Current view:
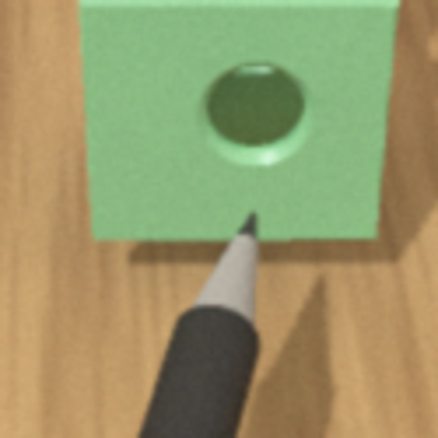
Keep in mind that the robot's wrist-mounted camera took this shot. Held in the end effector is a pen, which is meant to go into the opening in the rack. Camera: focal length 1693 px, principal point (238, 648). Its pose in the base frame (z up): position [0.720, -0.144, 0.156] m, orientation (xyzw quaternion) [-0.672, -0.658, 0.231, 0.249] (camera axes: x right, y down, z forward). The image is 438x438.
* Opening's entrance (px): (256, 115)
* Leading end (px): (253, 215)
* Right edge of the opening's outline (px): (305, 112)
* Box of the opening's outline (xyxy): [207, 71, 305, 157]
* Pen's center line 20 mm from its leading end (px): (223, 315)
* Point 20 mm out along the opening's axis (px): (261, 208)
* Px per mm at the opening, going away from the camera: 6.8
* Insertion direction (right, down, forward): [-0.03, -0.77, 0.64]
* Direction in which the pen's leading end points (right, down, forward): [0.18, -0.75, 0.63]
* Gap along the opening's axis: 16.3 mm
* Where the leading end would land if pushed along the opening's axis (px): (249, 140)
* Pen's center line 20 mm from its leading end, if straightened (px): (259, 318)
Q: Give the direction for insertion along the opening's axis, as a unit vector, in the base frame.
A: [-1.00, 0.00, 0.00]
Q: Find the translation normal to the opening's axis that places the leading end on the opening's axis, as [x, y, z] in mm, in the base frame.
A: [0.0, 0.8, 3.8]
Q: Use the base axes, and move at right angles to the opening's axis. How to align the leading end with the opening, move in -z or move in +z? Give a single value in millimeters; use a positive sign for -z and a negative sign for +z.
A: -3.8
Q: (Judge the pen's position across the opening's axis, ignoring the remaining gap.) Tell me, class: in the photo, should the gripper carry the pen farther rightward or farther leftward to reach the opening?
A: It should carry it farther rightward.
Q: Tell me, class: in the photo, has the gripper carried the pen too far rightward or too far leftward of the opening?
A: It has carried it too far leftward.
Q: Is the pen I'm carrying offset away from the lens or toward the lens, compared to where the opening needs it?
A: It's offset away from the lens.
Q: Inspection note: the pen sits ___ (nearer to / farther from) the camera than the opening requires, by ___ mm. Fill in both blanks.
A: Farther from, 3.7 mm
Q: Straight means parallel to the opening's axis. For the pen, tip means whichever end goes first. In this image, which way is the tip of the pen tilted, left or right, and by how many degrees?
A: Right, 12 degrees
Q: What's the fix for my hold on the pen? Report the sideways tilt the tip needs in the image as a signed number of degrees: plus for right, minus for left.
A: -12°
